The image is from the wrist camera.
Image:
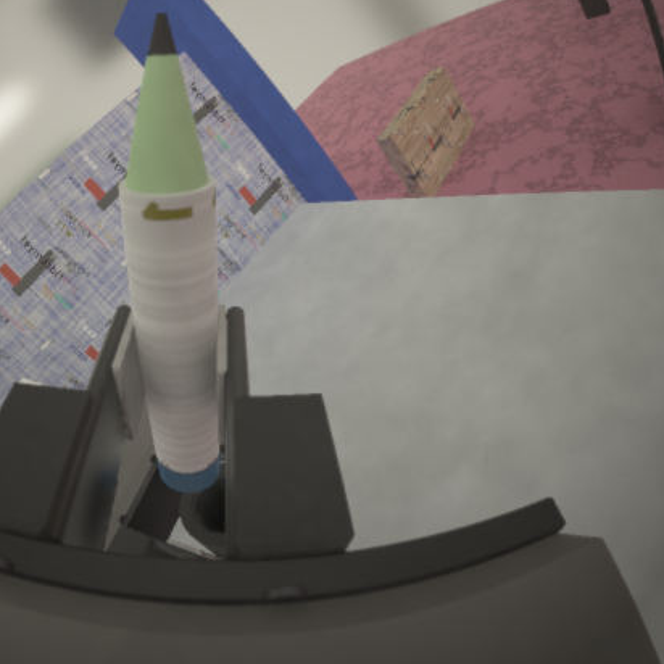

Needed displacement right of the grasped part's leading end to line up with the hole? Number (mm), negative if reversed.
3.0
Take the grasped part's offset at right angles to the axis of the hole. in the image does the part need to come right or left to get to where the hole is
right
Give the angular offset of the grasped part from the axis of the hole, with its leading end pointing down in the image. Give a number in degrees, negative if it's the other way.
6
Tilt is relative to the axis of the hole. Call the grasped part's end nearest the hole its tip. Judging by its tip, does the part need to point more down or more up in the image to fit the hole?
up
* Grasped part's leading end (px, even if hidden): (189, 470)
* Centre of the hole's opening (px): (225, 502)
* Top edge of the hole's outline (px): (224, 475)
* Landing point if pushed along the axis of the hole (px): (216, 502)
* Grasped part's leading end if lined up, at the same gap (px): (199, 470)
